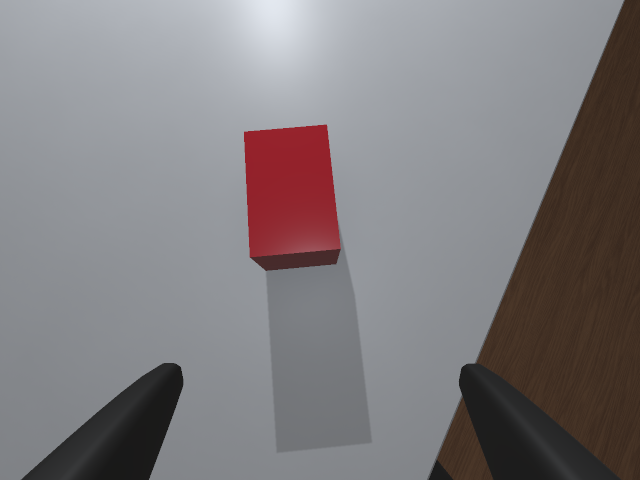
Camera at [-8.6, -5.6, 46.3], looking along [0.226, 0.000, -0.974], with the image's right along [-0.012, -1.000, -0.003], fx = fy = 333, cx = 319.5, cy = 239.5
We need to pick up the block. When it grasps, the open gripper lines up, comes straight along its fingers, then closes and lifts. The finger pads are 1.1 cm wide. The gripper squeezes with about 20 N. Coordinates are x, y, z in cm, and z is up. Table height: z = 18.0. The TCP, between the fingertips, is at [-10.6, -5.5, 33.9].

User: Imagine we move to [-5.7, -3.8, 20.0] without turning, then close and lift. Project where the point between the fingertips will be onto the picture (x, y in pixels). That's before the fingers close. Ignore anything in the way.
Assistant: [297, 279]

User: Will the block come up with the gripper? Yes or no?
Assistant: No

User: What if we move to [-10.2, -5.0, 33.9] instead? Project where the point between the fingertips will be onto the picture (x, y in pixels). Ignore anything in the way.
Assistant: [305, 361]

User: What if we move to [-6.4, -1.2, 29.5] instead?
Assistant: [234, 273]

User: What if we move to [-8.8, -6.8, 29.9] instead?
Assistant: [346, 320]

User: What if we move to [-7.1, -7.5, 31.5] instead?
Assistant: [364, 281]

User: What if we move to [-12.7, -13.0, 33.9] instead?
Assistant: [544, 440]

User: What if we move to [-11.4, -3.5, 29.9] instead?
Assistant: [276, 379]

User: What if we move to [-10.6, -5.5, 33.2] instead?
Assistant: [321, 371]
